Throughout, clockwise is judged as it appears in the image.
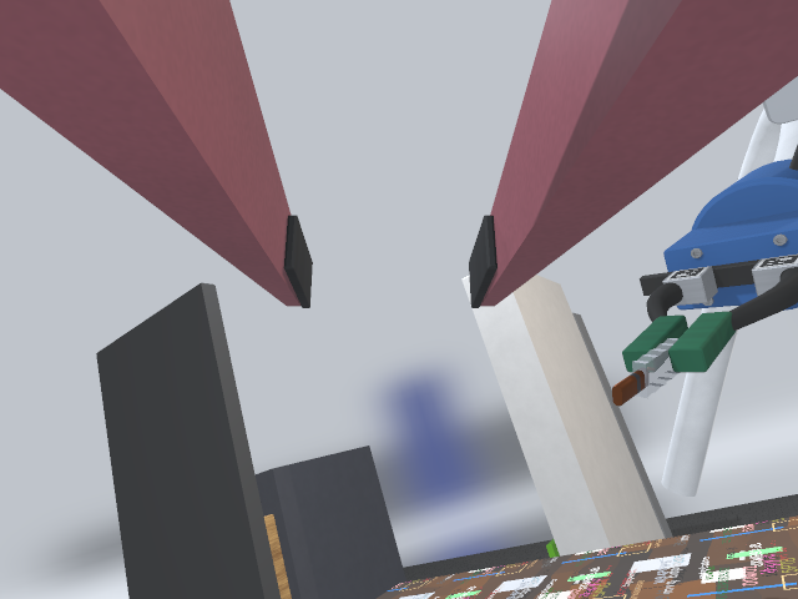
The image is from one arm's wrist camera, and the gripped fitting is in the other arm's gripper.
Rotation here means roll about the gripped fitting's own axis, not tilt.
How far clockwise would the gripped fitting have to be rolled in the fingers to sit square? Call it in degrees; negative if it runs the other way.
-8.8
